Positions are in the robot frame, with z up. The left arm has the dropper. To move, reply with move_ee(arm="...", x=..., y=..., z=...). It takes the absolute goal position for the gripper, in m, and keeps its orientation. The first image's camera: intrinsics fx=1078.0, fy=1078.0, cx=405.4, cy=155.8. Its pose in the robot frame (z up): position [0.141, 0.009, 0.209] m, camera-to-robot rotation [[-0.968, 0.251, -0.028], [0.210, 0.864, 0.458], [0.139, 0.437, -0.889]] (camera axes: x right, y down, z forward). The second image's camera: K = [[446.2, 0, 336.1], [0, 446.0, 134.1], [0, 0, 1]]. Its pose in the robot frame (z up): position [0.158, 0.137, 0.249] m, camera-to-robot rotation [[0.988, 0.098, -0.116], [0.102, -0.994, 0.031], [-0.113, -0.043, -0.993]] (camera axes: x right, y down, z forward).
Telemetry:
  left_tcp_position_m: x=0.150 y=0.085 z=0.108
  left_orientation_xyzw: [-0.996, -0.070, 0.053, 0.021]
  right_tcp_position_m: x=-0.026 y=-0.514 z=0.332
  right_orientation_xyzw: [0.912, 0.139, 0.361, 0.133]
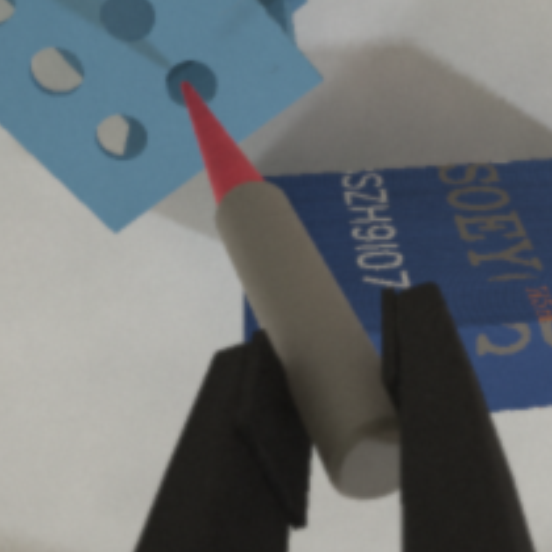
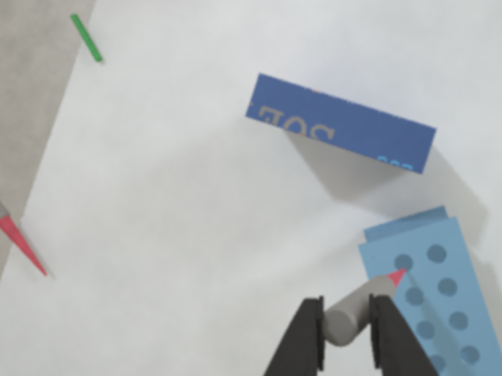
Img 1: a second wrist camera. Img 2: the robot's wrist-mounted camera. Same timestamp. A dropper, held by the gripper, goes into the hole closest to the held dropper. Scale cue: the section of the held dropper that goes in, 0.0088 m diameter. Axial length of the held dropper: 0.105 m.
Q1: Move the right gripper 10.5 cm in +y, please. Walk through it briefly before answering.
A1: Now at x=-0.026 y=-0.514 z=0.332
Move by x=0.000 y=0.105 z=0.000
x: -0.026 + 0.000 = -0.026
y: -0.514 + 0.105 = -0.409
z: 0.332 + 0.000 = 0.332
Final answer: move_ee(arm="right", x=-0.026, y=-0.409, z=0.332)

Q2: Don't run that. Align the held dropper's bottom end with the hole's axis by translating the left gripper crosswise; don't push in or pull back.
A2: move_ee(arm="left", x=0.150, y=0.087, z=0.108)
